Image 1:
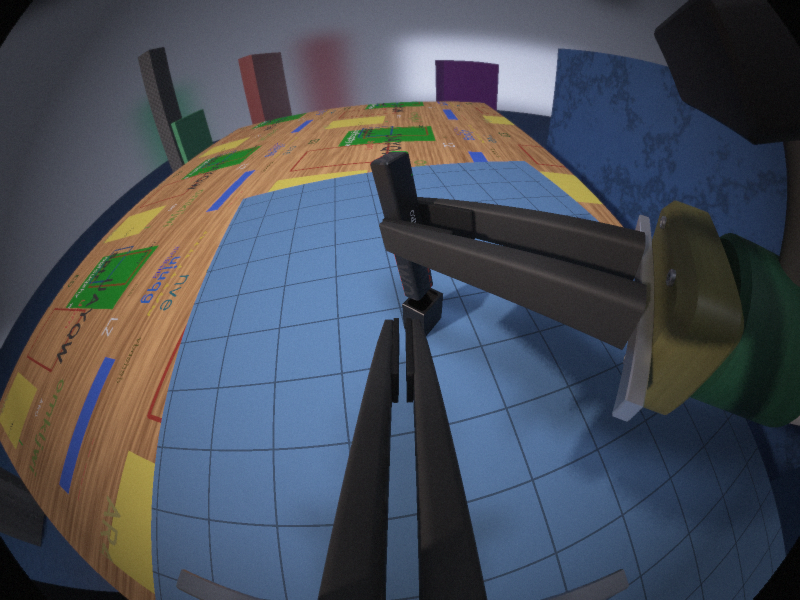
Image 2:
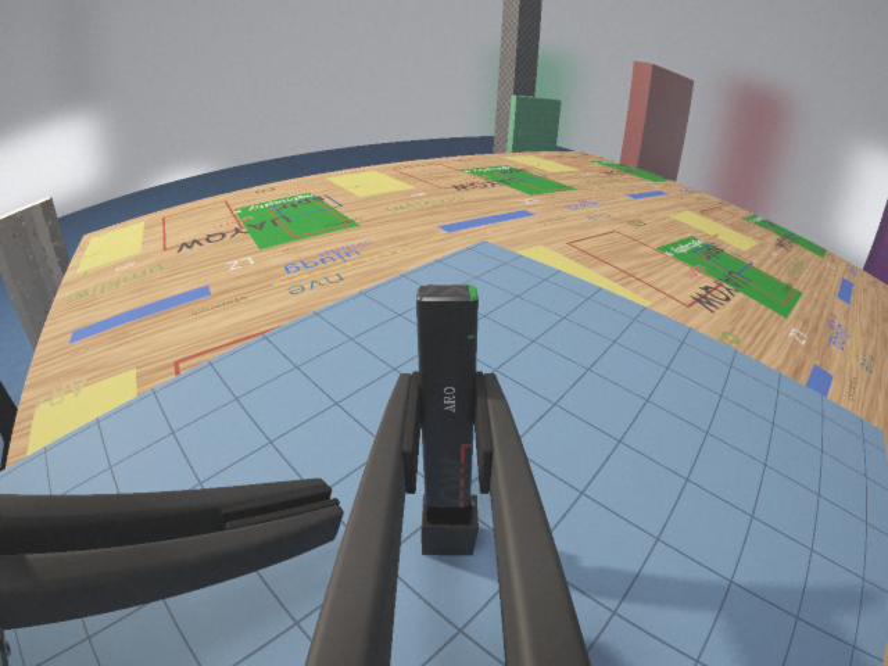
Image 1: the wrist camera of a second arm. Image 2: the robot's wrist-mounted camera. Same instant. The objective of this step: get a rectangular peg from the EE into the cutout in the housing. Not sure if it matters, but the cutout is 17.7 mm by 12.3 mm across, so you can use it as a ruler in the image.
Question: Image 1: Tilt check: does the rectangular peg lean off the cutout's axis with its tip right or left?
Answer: right
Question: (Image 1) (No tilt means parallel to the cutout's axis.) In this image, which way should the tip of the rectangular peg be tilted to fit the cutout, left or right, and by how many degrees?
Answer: Left, 8 degrees
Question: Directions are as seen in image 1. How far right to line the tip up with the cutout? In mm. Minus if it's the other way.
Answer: 2.2
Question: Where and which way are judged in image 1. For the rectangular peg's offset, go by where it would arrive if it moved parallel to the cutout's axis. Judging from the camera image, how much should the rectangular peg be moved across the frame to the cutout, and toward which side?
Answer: 2.2 mm toward the right
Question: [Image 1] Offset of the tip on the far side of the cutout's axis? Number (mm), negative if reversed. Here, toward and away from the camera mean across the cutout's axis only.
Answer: 0.1
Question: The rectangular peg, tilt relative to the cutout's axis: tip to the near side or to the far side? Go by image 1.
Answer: near side
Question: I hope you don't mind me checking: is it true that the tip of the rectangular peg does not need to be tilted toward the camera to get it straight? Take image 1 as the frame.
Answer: Yes
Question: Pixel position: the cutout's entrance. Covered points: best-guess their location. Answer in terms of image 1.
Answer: [423, 298]
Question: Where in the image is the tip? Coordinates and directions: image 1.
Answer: [419, 290]
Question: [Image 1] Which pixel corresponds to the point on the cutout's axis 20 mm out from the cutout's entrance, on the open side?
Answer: [423, 273]
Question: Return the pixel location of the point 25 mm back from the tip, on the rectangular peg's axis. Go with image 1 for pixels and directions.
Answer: [411, 256]
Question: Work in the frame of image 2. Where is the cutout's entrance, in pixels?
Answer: [450, 510]
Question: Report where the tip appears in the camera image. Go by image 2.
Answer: [447, 497]
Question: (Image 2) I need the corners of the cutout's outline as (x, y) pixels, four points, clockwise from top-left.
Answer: [427, 497], [472, 498], [473, 524], [426, 523]
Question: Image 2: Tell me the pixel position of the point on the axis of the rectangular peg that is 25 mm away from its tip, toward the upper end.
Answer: [447, 448]
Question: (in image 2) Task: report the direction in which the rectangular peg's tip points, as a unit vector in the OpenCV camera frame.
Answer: [0.01, 0.90, 0.44]
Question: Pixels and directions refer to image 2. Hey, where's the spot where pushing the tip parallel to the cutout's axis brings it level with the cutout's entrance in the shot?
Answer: [446, 506]
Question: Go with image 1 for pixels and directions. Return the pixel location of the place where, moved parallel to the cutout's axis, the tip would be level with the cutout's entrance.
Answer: [419, 298]
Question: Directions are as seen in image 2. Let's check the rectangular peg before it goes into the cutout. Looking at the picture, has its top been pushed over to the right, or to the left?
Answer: Left
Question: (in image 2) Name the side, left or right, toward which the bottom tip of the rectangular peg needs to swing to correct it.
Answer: left
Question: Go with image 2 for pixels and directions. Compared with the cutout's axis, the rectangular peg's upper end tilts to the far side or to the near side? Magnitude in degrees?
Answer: 8 degrees to the far side
